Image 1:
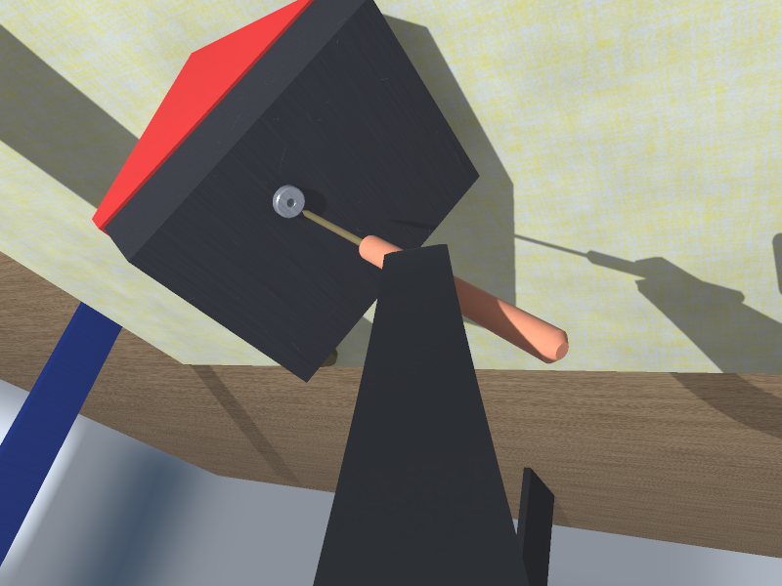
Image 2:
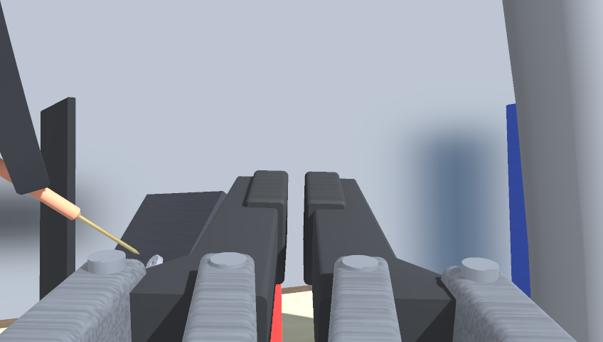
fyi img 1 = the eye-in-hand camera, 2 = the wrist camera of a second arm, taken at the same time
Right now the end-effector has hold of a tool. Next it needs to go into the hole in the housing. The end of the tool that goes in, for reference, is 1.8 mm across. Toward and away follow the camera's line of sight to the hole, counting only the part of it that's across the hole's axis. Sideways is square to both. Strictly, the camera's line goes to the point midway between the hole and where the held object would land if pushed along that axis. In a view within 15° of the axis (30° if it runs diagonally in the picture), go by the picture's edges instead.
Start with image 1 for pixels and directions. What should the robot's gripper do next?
Swing the tool's back end 3° further from the camera, pivoting on its tip. Then slide it straight in.
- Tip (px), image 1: [302, 211]
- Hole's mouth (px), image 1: [291, 203]
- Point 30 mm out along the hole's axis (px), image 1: [344, 234]
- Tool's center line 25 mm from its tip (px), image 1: [346, 234]
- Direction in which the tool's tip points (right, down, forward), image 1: [-0.56, -0.35, 0.75]
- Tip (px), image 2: [139, 254]
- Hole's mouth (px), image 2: [151, 263]
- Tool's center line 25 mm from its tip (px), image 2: [96, 227]
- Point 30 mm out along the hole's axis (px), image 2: [99, 230]
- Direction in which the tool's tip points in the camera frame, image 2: [0.61, 0.55, 0.57]
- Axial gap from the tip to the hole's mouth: 0.79 cm
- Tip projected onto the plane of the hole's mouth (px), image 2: [152, 262]
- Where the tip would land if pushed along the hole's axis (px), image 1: [290, 203]
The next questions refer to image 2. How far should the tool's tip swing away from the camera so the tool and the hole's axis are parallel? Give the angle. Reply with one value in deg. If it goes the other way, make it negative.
-3
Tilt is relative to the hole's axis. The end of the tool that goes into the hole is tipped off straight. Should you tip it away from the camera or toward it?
toward
